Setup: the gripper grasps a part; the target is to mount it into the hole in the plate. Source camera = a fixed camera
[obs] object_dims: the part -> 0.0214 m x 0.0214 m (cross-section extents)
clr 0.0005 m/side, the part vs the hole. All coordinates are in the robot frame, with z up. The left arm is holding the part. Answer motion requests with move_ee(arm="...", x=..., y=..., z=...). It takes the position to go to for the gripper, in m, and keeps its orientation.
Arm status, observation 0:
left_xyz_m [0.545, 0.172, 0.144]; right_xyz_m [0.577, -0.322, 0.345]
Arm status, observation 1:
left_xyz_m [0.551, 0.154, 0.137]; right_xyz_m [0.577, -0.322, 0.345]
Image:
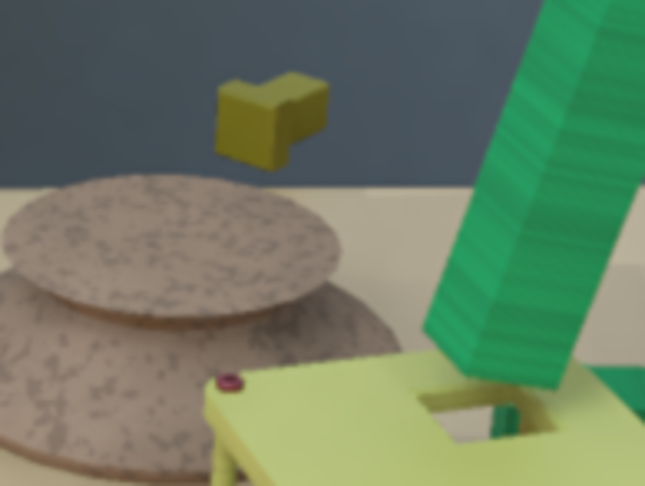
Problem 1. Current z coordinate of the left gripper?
0.137 m

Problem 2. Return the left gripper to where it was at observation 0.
move_ee(arm="left", x=0.545, y=0.172, z=0.144)

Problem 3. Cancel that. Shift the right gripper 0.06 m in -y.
move_ee(arm="right", x=0.577, y=-0.382, z=0.345)
